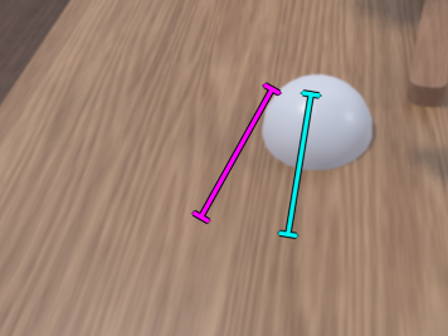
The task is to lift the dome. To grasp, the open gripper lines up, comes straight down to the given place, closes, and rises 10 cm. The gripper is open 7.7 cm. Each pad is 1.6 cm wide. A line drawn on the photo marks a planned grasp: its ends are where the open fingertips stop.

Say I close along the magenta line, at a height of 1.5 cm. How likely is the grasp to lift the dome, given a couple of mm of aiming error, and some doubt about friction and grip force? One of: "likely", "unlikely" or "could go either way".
unlikely
